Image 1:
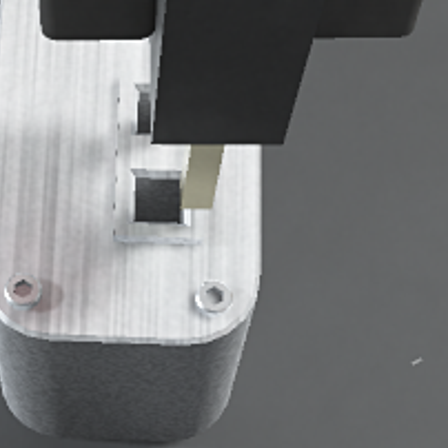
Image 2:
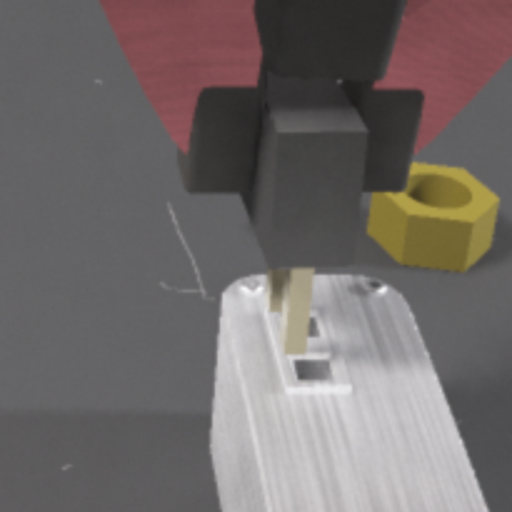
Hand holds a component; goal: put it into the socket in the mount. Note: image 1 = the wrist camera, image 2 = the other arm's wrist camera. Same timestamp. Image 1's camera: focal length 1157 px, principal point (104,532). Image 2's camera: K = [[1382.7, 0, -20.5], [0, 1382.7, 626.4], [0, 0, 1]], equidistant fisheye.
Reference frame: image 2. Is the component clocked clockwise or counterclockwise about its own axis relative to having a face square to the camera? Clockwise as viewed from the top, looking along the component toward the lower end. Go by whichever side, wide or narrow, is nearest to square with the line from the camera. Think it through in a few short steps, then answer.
Across its lower end, its midline runs from (274,327) to (295,326)
Square to the camera, that would run from (273,325) to (295,327)
So it's rolled about 15° counterclockwise
So: counterclockwise

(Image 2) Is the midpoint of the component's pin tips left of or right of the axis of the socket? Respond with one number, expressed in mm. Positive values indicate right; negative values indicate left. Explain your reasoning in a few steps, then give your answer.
Lower end at (284,326), socket at (307,344)
Gap along the axis ≈ 2.7 mm
Pushed straight in, it lands at (283,340)
Its miss has a component of 24.5 px left
Scale that way ≈ 6.08 px/mm
Offset = 24.5 / 6.08 = 4.0 mm
So: -4.0

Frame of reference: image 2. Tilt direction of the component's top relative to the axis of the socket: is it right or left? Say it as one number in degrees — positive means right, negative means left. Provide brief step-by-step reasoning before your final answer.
Lower end at (284,326)
30 mm back along its center line: (297,164)
If it were straight, that would be at (301,164)
The difference has a component of 3.7 px left
At about 6.65 px/mm, that's 3.7 / 6.65 = 0.6 mm
Its top leans asin(0.6 / 30) = 1° that way, so its lower end points right
So: -1
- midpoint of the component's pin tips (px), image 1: (194,150)
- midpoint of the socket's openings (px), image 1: (161,152)
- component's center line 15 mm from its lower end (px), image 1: (208,66)
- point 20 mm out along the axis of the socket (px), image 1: (170,39)
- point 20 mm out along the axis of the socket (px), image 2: (320,240)
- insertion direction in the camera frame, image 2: [0.05, 0.68, 0.73]
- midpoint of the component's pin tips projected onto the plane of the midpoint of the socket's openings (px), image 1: (192,163)

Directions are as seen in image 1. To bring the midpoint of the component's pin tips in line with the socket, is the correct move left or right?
left

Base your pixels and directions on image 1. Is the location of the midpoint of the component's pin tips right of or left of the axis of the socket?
right
